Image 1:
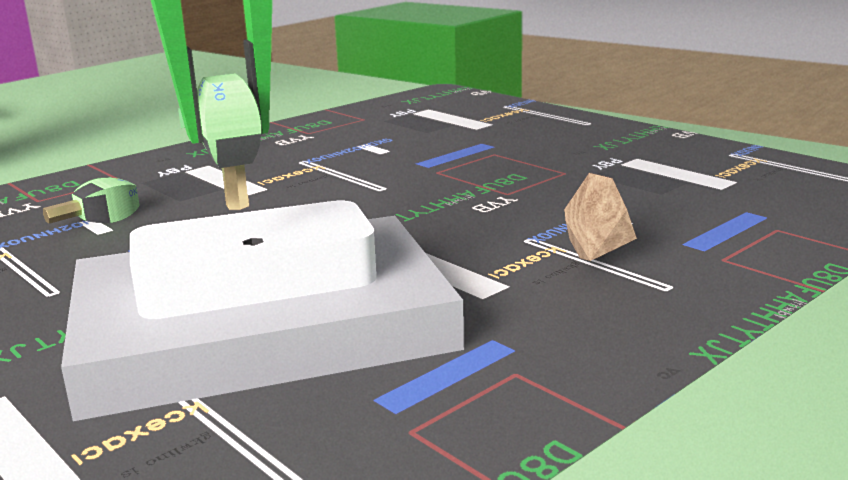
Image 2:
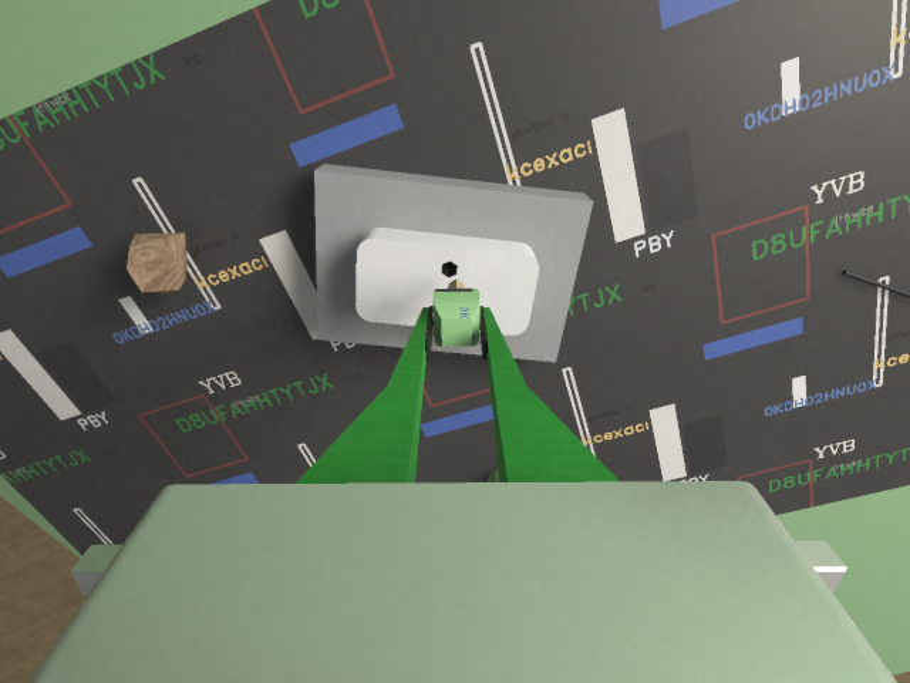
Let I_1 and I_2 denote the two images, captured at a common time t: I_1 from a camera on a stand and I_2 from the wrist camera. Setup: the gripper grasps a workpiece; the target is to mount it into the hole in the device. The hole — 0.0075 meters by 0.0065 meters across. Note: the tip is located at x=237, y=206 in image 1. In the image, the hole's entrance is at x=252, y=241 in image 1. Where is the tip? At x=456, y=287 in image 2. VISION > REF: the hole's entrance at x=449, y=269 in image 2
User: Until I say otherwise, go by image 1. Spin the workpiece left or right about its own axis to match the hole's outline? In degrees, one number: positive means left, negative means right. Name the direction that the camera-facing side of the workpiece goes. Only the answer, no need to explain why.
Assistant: 7
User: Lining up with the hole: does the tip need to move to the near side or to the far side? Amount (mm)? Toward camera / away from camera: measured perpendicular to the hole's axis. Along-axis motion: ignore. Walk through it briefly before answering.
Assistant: Image 1: tip at x=237, y=206, hole at x=252, y=241
Image 2: tip at x=456, y=287, hole at x=449, y=269
Let g be the gap along the axis, d the offset away from image 1's camera, and s the offset to the right in image 1
s ≈ -3.4 mm
In image 1 it looks 11.5 mm out along the axis: 0.93 g + 0.37 d = 11.5
In image 2 it looks 6.9 mm out along the axis: 0.34 g + 0.93 d - 0.14 s = 6.9
Solving: g = 11.3 mm, d = 2.8 mm
So: Near side, 2.8 mm
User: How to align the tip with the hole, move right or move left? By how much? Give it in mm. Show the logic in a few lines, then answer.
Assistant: Tip at x=237, y=206, hole at x=252, y=241
Gap along the axis ≈ 11.2 mm
Pushed straight in, it lands at x=241, y=239
Its miss has a component of 11.0 px left
Scale that way ≈ 3.25 px/mm
Offset = 11.0 / 3.25 = 3.4 mm
So: Right, 3.4 mm
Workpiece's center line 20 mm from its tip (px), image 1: x=230, y=143
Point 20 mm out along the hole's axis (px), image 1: x=246, y=180
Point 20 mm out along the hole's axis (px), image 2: x=448, y=287
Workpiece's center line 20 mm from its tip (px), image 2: x=456, y=307
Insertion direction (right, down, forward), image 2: [0.00, -0.47, 0.88]
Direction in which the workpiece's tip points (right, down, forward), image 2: [0.00, -0.47, 0.88]
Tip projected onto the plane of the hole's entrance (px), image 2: x=456, y=277
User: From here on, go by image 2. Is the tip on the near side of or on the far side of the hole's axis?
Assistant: Far side
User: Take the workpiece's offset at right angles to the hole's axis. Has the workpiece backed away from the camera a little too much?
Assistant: Yes
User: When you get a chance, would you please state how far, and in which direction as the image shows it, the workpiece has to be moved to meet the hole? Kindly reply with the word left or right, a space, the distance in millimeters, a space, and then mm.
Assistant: left 2.8 mm
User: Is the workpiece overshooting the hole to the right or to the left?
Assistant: right
